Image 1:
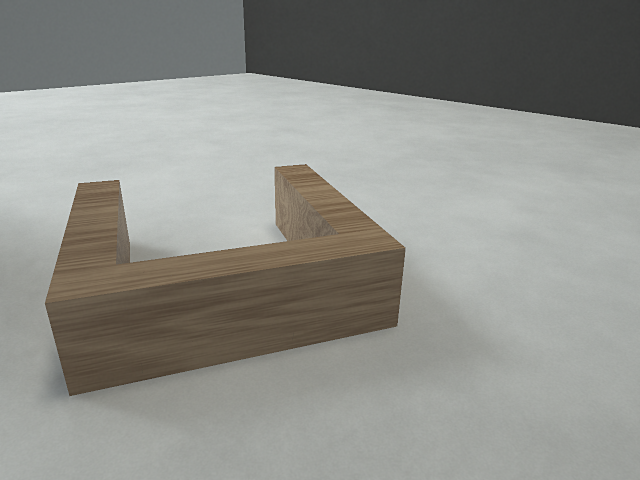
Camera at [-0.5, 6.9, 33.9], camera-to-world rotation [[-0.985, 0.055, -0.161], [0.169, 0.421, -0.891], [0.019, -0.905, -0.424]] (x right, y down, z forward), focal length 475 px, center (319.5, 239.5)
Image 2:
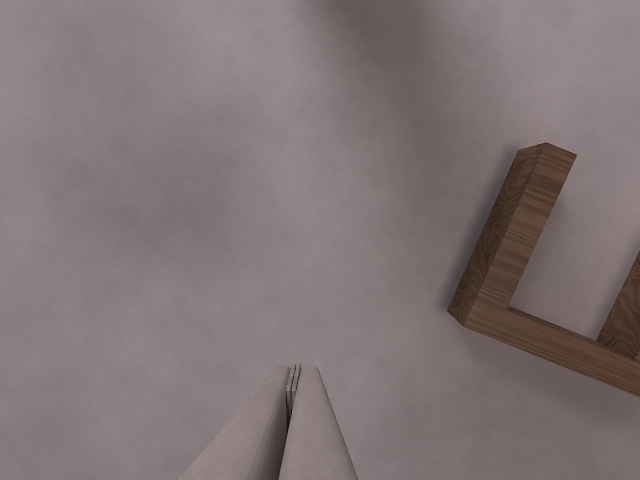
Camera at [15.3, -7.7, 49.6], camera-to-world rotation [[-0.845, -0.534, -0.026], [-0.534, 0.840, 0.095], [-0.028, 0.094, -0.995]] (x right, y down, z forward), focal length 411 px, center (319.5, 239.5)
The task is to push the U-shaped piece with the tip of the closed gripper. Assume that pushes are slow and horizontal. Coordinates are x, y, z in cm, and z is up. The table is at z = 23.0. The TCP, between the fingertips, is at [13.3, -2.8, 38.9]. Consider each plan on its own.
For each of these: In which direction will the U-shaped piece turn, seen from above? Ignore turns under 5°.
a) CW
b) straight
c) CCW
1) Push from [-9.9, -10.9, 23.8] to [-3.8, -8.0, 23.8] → a
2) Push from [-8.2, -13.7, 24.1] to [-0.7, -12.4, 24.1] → c
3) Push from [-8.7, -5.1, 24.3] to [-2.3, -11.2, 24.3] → c
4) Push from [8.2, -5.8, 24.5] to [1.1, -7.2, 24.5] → c
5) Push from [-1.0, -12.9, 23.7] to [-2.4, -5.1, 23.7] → a
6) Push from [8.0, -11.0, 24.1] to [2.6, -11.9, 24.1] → a
